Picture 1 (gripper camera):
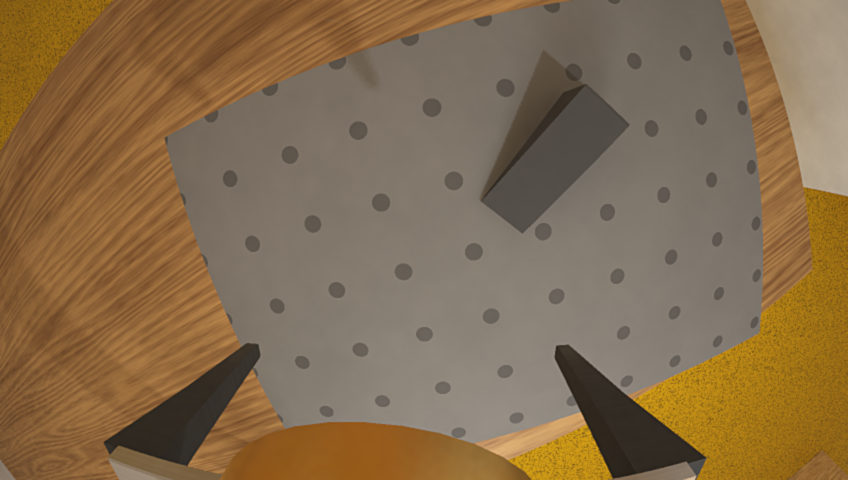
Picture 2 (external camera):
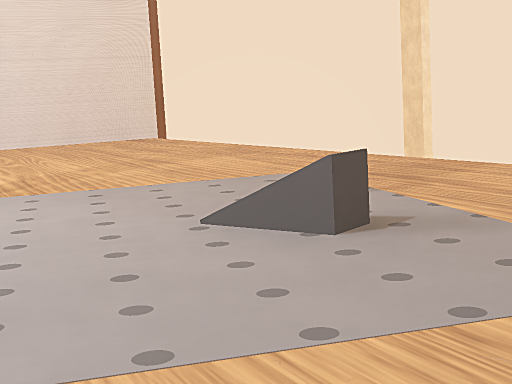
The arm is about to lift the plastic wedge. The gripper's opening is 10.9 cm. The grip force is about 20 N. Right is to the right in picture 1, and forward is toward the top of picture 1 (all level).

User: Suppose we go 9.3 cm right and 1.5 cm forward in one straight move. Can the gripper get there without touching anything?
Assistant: Yes
